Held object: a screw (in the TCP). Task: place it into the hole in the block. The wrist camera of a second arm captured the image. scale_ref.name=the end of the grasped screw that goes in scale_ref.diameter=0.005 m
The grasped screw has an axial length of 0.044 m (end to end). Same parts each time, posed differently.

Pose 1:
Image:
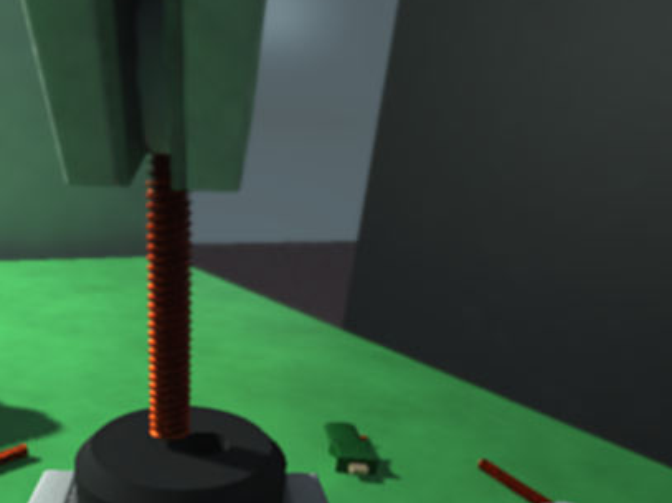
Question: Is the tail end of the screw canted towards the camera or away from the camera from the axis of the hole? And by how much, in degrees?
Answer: 0°
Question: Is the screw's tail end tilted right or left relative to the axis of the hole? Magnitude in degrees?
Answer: 0°

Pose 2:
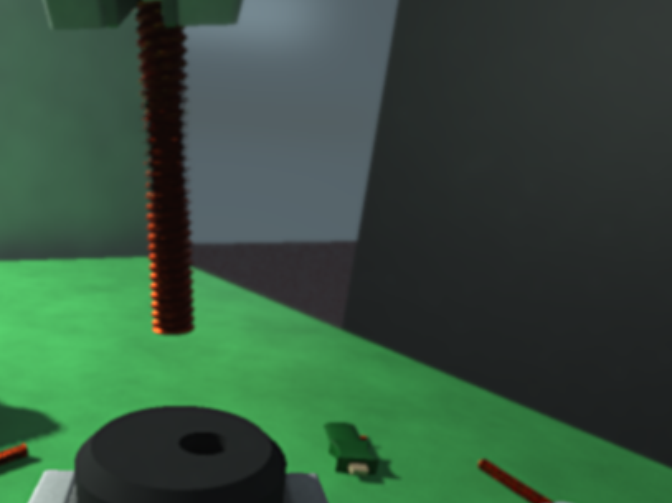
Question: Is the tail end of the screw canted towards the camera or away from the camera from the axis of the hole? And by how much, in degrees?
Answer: 0°
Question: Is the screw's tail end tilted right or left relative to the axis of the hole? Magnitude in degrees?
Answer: Left, 2°

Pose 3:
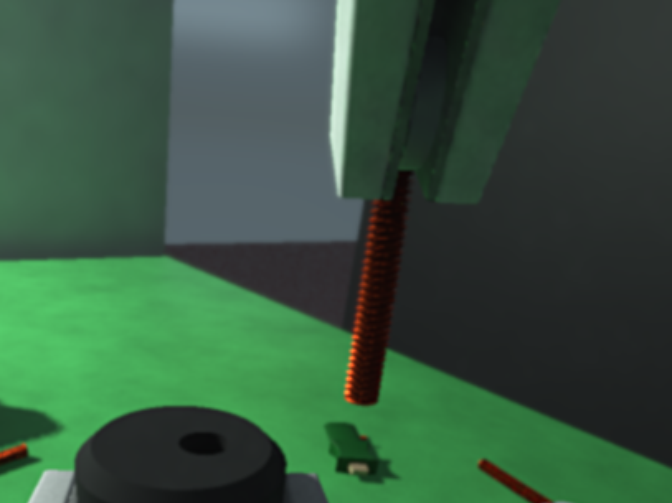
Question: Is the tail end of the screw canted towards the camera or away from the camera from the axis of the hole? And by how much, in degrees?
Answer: 0°
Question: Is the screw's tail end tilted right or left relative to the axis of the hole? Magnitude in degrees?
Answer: 0°

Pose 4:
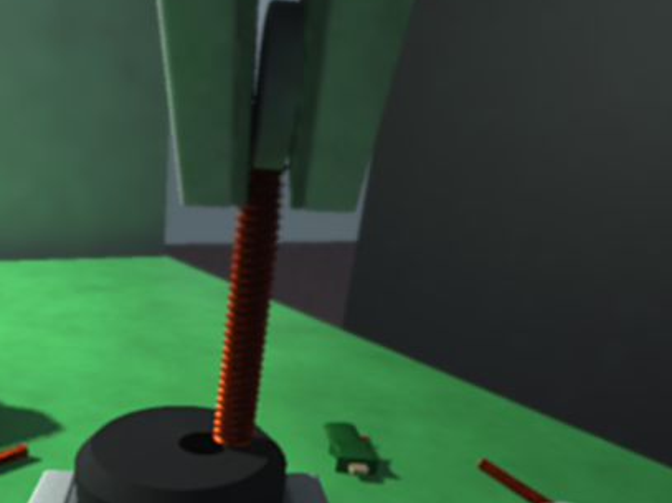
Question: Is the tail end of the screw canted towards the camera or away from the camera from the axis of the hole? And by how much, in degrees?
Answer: 0°
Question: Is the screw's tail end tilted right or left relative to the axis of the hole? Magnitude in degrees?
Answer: Right, 3°

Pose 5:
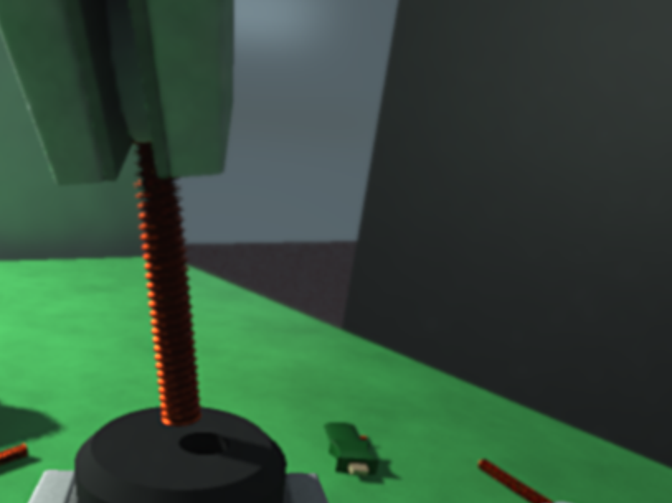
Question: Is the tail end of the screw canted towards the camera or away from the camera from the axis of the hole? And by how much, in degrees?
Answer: 0°
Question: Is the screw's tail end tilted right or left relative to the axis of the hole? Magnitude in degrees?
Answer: Left, 6°

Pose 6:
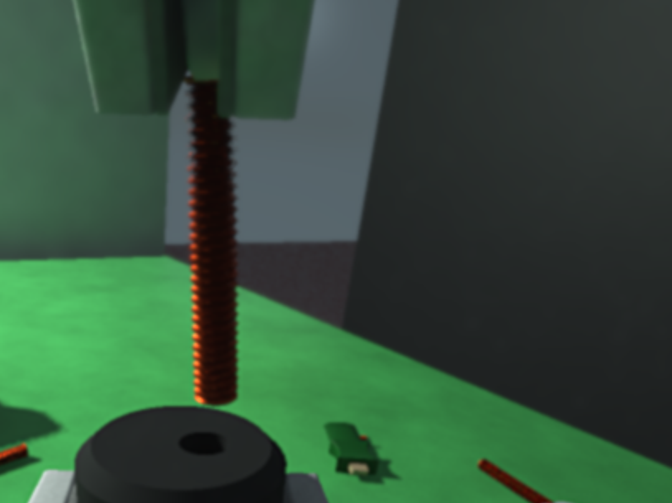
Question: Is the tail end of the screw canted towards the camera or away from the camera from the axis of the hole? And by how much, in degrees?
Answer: Towards, 1°
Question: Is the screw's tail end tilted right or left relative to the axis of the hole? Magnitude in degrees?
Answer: Left, 3°

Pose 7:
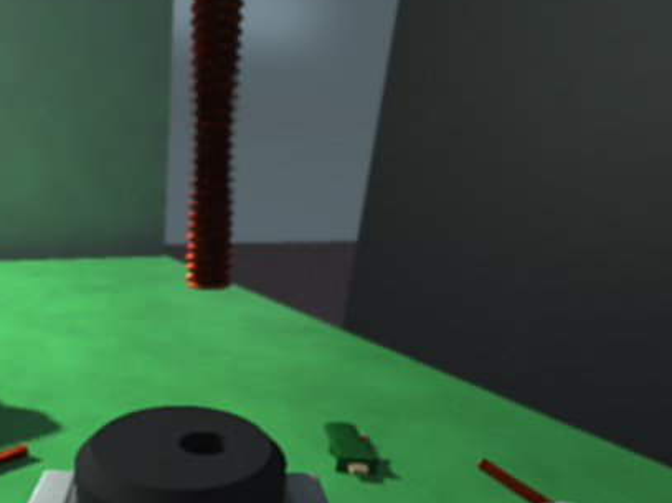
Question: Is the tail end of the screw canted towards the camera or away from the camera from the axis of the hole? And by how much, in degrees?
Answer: 0°
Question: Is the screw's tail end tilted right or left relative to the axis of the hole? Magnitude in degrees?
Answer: 0°

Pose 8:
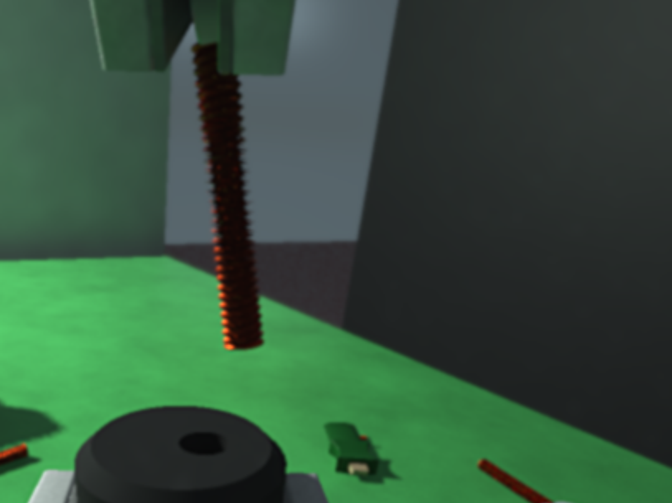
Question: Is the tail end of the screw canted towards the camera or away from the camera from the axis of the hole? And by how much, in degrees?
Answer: Away, 4°
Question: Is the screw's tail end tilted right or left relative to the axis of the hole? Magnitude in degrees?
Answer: Left, 9°
